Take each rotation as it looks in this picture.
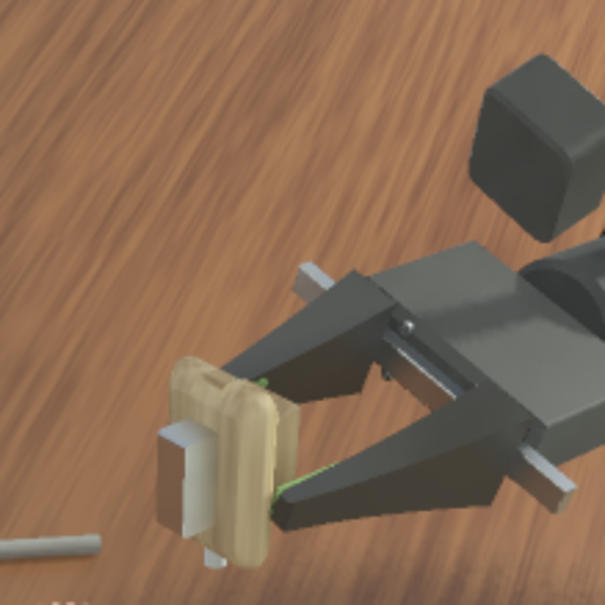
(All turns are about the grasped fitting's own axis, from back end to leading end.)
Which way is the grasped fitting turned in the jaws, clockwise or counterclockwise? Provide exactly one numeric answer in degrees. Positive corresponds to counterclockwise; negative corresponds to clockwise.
+16.2
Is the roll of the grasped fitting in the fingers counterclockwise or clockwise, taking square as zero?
Counterclockwise
